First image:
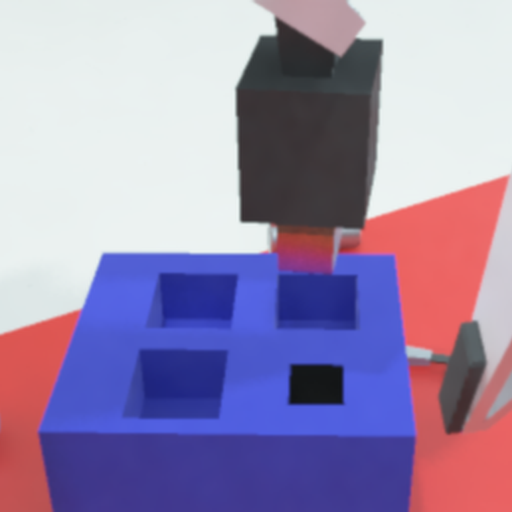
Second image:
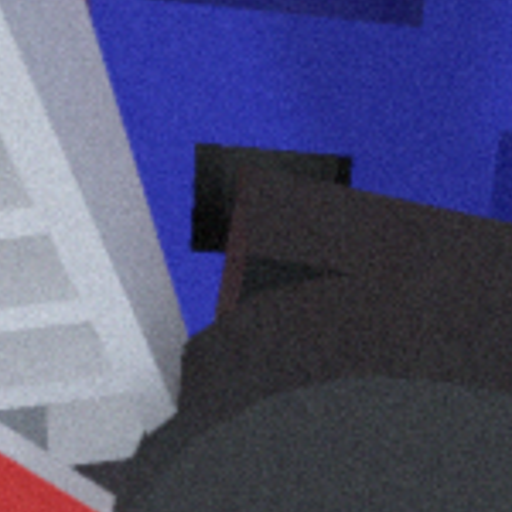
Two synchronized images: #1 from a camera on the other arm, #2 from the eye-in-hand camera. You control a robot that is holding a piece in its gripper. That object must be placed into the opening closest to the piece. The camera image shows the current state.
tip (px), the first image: [310, 254]
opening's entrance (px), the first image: [316, 384]
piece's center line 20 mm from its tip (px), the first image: [311, 158]
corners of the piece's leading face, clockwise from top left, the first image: [289, 235], [339, 238], [331, 274], [279, 271]
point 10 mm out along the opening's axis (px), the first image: [317, 342]
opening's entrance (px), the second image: [271, 203]
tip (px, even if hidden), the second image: [358, 274]
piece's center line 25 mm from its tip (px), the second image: [377, 368]
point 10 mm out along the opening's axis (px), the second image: [279, 233]
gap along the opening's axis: 26.8 mm
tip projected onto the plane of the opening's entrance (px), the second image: [329, 192]
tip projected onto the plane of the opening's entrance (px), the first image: [308, 369]

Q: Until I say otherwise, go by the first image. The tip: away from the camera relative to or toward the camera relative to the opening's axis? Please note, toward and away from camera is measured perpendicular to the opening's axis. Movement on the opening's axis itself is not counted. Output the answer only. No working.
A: away

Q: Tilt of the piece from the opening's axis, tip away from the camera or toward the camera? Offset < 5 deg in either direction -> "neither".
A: neither

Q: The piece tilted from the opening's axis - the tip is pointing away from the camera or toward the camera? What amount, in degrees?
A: 3 deg away

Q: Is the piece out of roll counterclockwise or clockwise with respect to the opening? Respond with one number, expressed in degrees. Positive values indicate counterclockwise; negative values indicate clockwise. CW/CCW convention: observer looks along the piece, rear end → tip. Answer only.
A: -7

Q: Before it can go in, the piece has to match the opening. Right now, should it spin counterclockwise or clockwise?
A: counterclockwise

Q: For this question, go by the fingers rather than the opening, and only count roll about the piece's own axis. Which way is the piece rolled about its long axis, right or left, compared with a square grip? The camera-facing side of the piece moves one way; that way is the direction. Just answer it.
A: left

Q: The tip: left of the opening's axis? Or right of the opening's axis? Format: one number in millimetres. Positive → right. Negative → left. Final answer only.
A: -1.8

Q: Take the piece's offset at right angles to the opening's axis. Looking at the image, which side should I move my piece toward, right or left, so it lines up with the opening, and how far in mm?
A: Right, 1.8 mm

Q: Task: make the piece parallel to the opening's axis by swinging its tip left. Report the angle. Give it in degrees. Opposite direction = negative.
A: 0
